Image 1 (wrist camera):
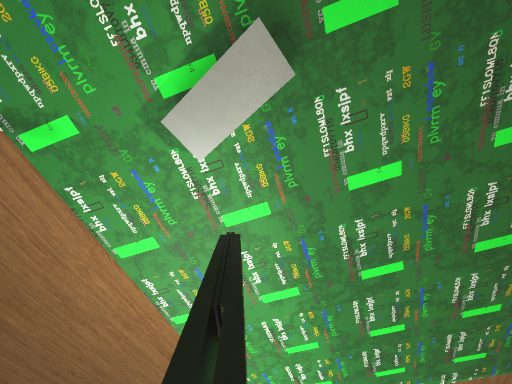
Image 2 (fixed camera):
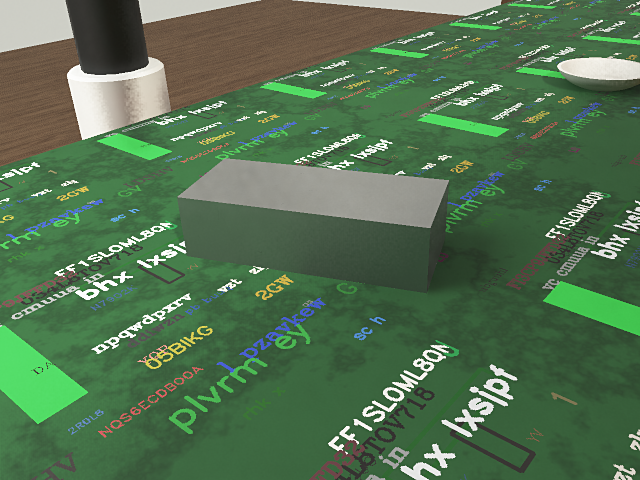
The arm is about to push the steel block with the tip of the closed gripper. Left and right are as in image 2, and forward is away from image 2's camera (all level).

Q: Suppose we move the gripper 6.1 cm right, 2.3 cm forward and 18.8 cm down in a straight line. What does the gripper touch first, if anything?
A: The steel block
